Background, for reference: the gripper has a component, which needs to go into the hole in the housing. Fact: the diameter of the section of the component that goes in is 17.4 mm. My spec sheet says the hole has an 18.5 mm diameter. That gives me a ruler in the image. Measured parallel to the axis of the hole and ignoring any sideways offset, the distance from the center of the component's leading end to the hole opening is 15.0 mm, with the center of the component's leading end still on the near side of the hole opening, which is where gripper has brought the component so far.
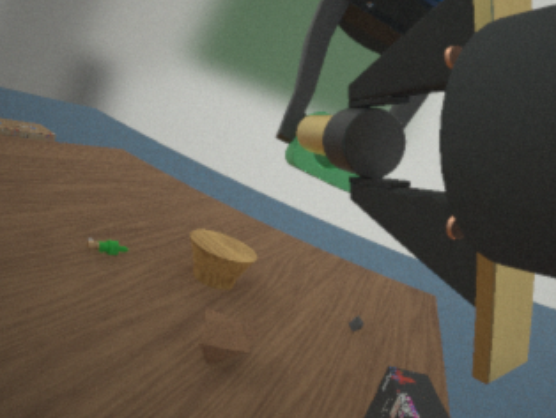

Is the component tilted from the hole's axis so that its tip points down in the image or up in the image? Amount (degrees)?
5° up
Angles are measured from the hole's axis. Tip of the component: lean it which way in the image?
Right
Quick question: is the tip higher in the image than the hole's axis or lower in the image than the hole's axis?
Higher
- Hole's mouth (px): [331, 150]
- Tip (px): [314, 133]
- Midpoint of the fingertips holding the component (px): [356, 142]
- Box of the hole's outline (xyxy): [314, 132, 349, 169]
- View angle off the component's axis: 20°
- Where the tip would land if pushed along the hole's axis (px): [308, 134]
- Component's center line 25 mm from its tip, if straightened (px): [327, 131]
